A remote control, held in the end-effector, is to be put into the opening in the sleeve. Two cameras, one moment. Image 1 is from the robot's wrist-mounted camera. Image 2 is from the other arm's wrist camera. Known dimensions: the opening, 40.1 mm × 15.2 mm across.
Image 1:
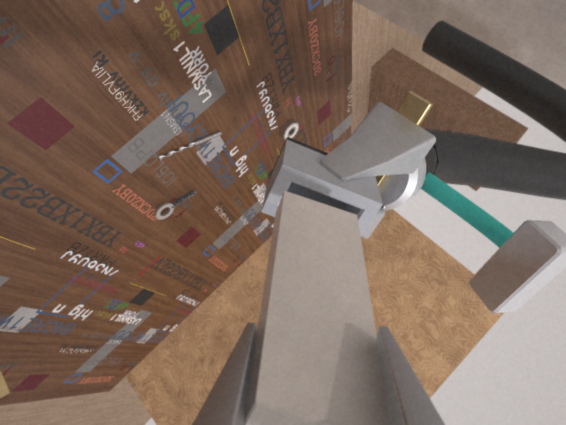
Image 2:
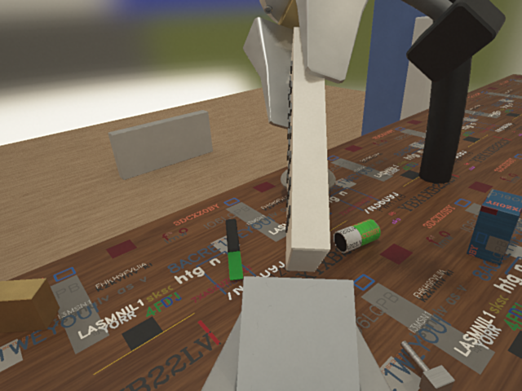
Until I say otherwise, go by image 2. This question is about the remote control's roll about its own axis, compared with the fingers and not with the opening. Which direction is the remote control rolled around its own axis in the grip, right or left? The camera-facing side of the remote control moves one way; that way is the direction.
left
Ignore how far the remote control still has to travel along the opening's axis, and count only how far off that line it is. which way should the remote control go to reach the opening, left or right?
left
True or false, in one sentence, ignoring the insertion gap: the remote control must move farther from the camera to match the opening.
False, it must not move farther from the camera.
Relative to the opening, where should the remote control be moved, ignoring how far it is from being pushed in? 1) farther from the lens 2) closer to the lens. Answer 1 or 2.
2
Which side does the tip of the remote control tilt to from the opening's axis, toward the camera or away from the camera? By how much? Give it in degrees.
0°
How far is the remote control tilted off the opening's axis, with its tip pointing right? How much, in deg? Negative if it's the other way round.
0
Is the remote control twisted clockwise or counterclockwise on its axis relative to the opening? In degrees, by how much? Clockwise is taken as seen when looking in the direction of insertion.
counterclockwise, 3°
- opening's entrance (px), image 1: [320, 208]
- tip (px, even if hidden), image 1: [316, 212]
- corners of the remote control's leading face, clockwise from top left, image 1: [285, 191], [355, 214], [345, 232], [277, 210]
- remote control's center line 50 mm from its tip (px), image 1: [316, 285]
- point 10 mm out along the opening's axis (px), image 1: [320, 219]
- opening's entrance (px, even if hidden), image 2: [295, 291]
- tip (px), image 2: [305, 262]
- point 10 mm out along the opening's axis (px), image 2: [295, 264]
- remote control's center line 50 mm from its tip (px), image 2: [304, 150]
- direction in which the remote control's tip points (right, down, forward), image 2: [-0.05, 0.92, -0.39]
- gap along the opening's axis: 11.8 mm
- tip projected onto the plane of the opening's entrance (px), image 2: [305, 293]
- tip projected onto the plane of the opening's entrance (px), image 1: [316, 199]
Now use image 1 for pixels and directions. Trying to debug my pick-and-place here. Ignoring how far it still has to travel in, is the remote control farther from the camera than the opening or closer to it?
Closer
